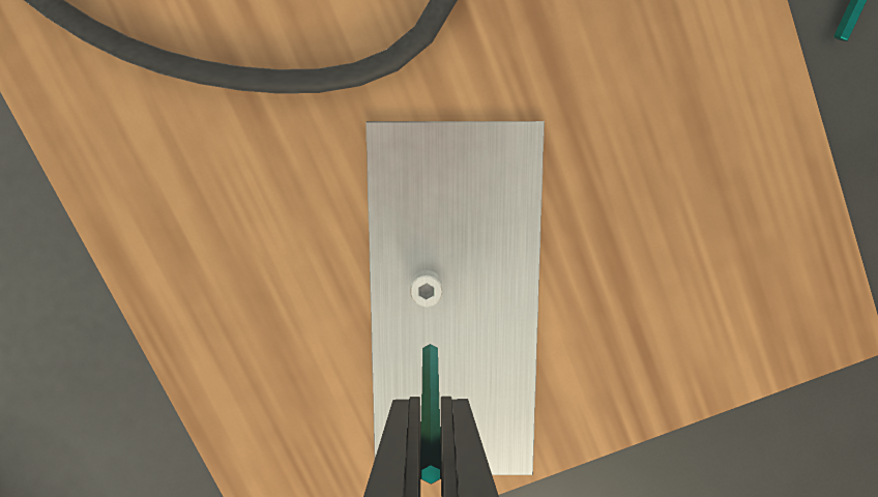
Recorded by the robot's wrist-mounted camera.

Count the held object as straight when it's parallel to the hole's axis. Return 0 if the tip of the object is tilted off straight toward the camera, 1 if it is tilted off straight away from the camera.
0
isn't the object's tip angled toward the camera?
yes
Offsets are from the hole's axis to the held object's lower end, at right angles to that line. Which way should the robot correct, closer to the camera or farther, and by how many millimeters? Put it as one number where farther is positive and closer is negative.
-3.2 mm
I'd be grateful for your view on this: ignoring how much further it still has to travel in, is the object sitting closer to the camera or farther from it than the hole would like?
farther
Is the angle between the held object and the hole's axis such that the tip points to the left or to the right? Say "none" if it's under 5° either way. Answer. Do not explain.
none
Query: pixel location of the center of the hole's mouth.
[426, 291]
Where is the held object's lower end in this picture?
[430, 351]
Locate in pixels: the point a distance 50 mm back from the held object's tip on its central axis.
[430, 472]
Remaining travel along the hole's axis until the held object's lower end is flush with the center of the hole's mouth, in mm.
37.7 mm
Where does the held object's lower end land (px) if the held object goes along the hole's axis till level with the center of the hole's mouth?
[431, 302]
